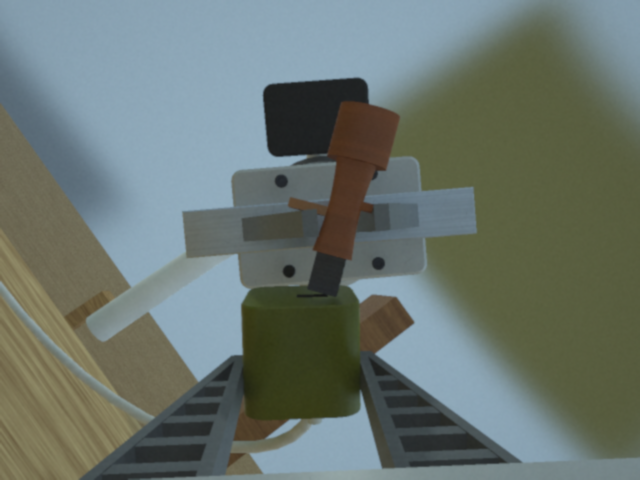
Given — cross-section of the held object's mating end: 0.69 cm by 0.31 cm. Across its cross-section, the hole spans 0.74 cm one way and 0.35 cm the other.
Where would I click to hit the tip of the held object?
(322, 293)

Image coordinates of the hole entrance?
(312, 295)

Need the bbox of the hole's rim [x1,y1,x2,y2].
[296, 293, 328, 297]

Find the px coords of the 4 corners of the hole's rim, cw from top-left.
(296, 294), (327, 293), (328, 296), (296, 297)

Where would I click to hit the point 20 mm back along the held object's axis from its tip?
(344, 209)

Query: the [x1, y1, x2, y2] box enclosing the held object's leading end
[306, 288, 336, 297]

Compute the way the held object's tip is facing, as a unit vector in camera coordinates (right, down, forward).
[-0.26, 0.97, -0.04]

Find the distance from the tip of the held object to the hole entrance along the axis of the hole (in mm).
1.4

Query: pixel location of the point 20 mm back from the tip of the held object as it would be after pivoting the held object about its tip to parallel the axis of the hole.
(320, 206)

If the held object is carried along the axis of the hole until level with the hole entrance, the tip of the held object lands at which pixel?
(322, 299)

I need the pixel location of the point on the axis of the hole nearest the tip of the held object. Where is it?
(312, 289)

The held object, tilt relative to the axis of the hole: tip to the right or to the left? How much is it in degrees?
16° left

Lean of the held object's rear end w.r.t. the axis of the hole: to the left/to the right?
Right

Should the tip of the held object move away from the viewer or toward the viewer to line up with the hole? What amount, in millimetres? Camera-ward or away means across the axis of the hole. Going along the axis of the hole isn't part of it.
4.1 mm away

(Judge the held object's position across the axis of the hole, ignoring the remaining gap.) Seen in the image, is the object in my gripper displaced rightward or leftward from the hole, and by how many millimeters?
Rightward, 2.3 mm

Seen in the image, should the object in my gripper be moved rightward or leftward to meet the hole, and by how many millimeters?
Leftward, 2.3 mm

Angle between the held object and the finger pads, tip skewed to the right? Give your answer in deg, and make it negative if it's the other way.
-20

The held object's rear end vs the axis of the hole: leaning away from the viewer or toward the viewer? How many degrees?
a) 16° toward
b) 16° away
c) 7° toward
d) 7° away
d

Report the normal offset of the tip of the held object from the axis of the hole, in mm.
4.7
